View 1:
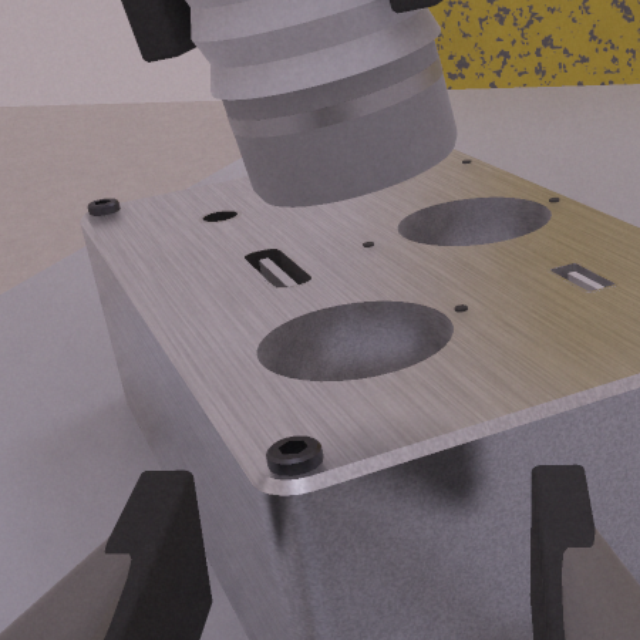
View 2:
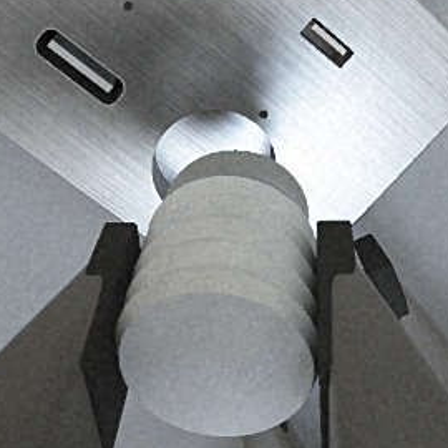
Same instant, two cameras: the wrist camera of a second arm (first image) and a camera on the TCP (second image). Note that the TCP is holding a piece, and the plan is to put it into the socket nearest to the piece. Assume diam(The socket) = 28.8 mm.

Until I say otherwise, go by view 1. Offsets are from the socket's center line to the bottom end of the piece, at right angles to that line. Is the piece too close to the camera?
Yes.

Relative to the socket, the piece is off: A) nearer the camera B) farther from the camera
A
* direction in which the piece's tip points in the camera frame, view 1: [0.24, 0.85, 0.47]

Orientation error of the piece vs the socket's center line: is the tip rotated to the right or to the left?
right

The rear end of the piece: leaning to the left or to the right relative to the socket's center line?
left
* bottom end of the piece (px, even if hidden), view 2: [237, 211]
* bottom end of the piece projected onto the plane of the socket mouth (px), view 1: [381, 337]
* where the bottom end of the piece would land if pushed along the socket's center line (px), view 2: [231, 165]
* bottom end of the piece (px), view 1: [357, 167]

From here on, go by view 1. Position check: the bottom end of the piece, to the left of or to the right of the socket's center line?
right

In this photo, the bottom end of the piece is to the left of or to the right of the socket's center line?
right
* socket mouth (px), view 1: [355, 338]
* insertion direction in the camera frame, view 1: [0.09, 0.89, 0.45]
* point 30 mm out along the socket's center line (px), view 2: [218, 228]
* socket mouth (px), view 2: [214, 169]
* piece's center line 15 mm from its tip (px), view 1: [324, 57]
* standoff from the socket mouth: 25 mm
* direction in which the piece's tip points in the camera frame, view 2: [0.00, -0.46, 0.89]
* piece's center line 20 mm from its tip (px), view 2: [229, 268]
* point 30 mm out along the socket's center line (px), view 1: [324, 132]

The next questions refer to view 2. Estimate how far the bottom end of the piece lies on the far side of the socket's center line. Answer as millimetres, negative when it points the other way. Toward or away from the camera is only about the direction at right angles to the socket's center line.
-1

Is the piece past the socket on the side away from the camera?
No
